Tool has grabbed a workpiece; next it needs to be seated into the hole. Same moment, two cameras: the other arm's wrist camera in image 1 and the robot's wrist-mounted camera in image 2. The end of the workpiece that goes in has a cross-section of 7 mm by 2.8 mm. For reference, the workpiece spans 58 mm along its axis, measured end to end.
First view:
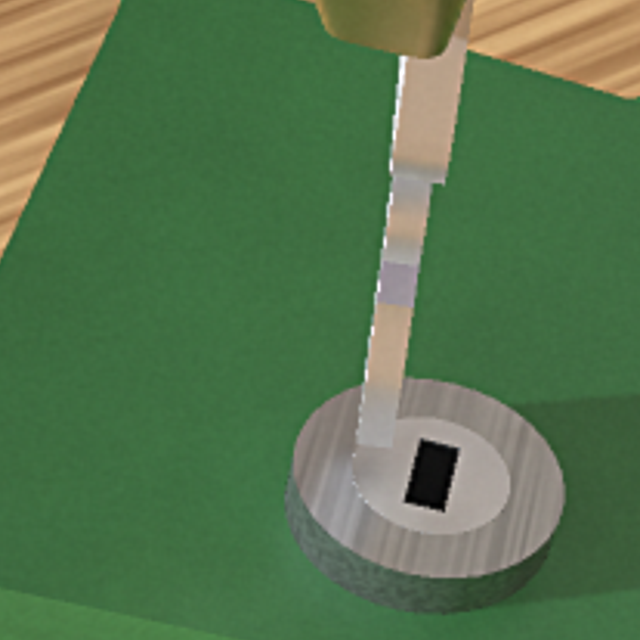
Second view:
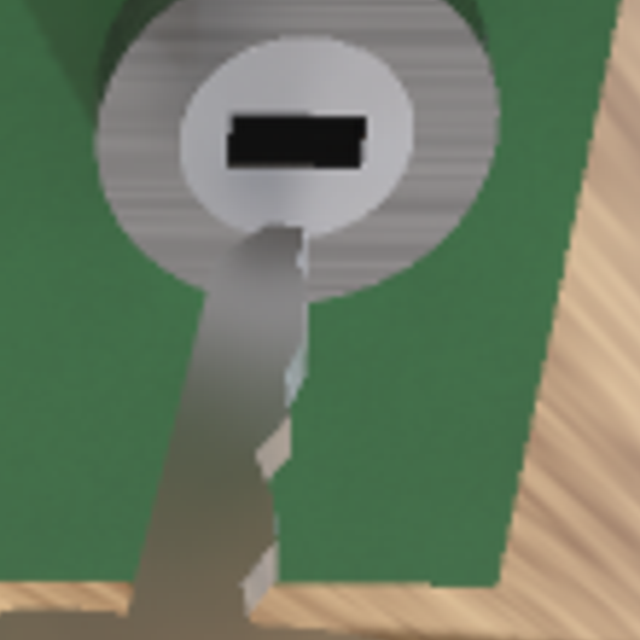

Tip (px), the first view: (374, 439)
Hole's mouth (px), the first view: (432, 475)
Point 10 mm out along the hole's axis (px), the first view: (454, 395)
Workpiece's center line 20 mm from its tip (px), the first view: (404, 234)
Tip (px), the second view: (286, 245)
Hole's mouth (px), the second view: (296, 140)
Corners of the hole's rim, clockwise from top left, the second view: (229, 113), (368, 114), (361, 167), (225, 166)
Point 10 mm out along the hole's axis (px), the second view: (307, 251)
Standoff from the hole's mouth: 2.4 mm
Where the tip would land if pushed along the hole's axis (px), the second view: (284, 219)
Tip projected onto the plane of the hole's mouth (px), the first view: (370, 457)
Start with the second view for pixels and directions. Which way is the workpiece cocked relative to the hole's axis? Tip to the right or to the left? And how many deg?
12 deg right
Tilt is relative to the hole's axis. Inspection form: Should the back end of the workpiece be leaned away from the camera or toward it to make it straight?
The back end should be leaned 3° toward the camera.
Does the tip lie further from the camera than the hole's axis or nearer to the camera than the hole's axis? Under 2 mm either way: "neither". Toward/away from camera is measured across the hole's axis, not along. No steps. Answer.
Further
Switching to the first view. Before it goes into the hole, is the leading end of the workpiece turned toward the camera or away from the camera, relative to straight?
toward
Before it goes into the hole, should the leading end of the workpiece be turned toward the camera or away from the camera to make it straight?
away
